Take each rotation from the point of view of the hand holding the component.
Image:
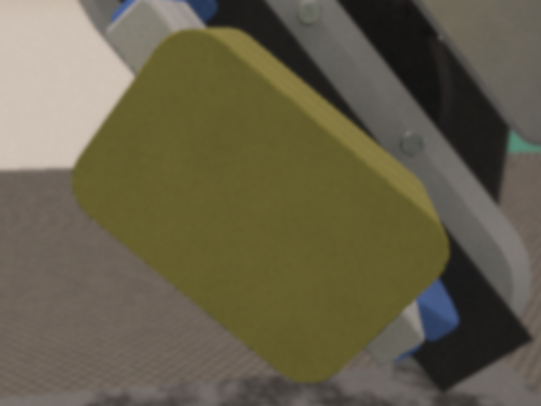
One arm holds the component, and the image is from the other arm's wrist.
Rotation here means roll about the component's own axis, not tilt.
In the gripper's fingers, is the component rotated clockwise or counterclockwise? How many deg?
11 degrees clockwise
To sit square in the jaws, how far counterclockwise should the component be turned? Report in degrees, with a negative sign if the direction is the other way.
11
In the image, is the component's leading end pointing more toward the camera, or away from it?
toward
